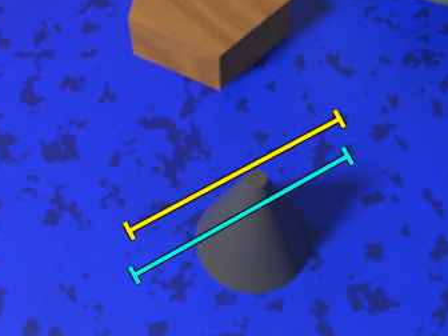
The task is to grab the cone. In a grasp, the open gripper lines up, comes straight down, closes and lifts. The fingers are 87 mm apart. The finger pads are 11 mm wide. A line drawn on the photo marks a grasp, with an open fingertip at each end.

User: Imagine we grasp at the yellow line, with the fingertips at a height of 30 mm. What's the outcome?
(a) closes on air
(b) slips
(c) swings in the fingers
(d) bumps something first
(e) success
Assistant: b
